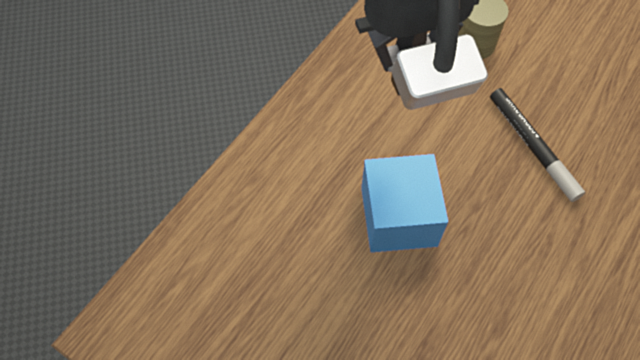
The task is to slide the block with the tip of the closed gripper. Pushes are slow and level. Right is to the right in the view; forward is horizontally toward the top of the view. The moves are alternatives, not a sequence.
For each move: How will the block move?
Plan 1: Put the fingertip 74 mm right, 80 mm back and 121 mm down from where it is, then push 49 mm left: It slides, and turns clockwise by about 35° (seen from above).
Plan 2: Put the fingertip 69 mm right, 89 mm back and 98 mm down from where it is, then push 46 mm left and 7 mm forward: It slides, and turns clockwise by about 20° (seen from above).
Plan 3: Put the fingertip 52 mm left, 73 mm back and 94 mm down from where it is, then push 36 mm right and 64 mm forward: It slides, and turns clockwise by about 25° (seen from above).
